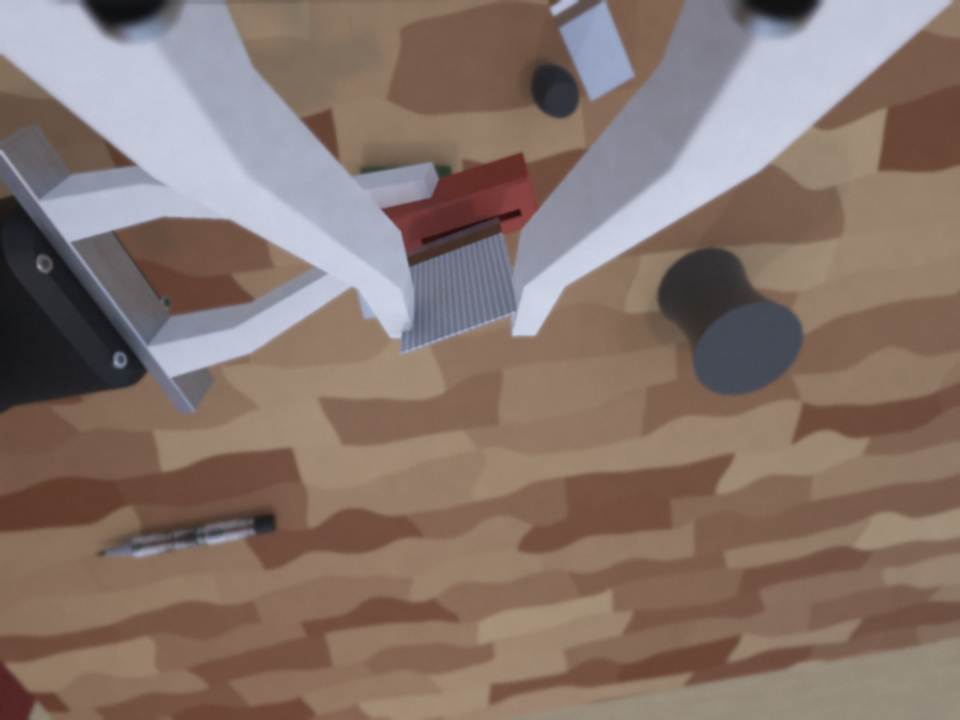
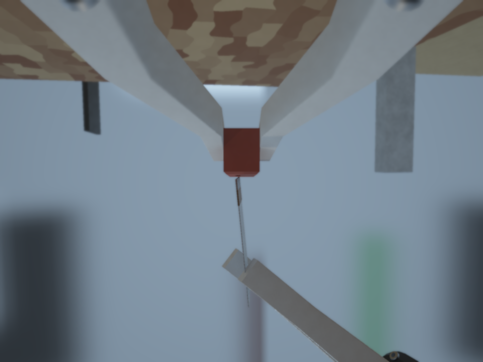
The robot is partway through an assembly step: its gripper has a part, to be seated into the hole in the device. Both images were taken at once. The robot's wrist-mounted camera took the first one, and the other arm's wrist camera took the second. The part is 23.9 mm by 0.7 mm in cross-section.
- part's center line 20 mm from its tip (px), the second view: x=242, y=226
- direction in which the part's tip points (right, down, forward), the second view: [-0.10, -0.99, -0.05]

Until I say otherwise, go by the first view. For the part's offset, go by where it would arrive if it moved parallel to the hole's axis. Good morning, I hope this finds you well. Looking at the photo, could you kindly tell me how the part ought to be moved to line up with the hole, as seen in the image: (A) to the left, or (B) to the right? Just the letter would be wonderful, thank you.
B

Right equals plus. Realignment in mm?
5 mm

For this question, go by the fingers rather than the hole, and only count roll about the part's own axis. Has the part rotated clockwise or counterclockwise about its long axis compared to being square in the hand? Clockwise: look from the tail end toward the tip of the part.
counterclockwise

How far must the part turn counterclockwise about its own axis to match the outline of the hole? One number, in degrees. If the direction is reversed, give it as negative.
-2

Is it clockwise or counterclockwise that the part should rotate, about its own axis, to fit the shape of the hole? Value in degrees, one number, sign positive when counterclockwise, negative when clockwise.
-2
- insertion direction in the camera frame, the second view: [0.00, -1.00, 0.01]

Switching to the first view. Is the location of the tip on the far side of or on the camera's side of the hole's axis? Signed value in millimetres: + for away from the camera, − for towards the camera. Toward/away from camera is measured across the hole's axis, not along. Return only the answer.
1

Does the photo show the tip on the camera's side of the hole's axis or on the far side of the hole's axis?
far side
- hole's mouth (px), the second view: x=238, y=176
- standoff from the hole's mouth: 1 mm
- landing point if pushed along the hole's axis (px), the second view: x=237, y=175
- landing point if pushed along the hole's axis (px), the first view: x=452, y=233

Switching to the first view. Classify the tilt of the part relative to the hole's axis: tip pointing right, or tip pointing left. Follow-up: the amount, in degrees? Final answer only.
2 degrees left

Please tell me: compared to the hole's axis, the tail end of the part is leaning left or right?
right
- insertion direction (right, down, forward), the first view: [-0.04, -0.60, 0.80]
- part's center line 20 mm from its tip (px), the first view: x=455, y=268
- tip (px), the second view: x=237, y=178
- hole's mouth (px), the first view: x=470, y=227
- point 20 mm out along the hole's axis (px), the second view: x=238, y=223

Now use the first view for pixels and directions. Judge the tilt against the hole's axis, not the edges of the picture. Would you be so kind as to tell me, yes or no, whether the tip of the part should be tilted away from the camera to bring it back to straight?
No

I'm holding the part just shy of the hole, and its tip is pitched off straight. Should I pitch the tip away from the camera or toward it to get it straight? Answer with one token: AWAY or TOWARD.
TOWARD
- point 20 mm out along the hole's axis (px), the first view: x=473, y=269
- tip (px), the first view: x=452, y=235
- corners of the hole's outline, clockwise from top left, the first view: x=420, y=239, x=519, y=209, x=521, y=215, x=423, y=245
